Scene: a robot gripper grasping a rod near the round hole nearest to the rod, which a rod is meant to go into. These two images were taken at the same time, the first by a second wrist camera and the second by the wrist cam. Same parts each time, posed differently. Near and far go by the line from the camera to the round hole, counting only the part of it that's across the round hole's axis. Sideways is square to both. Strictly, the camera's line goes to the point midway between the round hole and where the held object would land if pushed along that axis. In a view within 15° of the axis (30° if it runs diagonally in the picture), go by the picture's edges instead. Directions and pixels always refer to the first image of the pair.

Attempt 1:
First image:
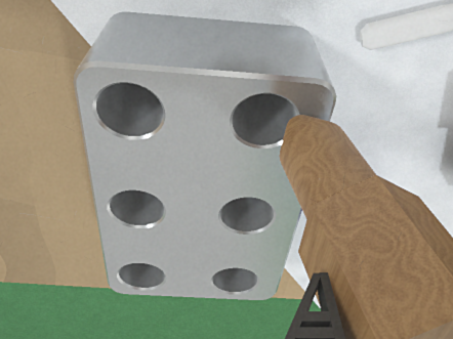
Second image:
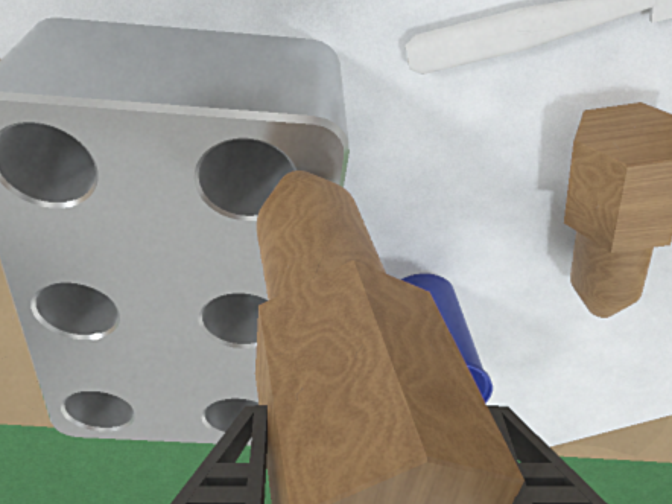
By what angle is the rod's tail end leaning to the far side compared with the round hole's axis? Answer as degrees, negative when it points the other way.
-1
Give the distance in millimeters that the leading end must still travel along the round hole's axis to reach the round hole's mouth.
1.3 mm

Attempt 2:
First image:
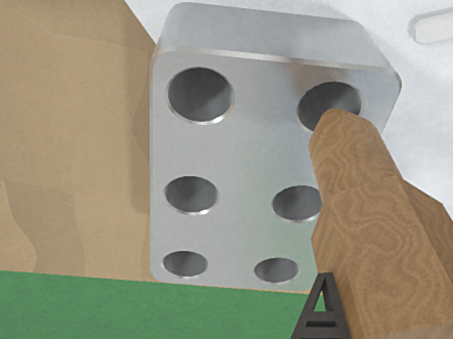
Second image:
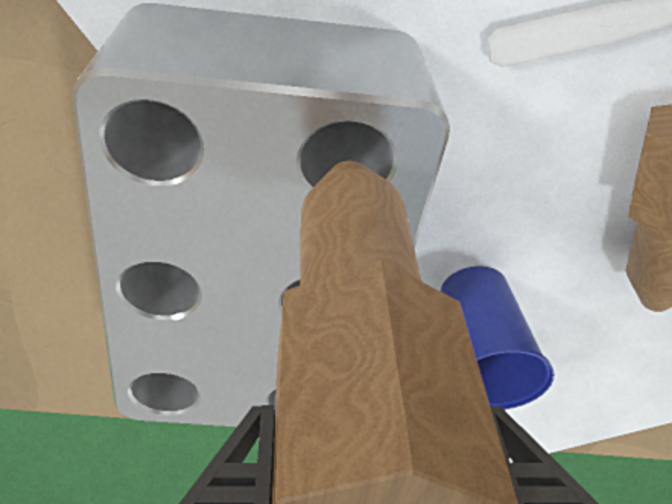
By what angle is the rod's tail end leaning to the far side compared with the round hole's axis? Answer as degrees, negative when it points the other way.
0
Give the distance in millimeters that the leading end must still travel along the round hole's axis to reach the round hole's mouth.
7.6 mm
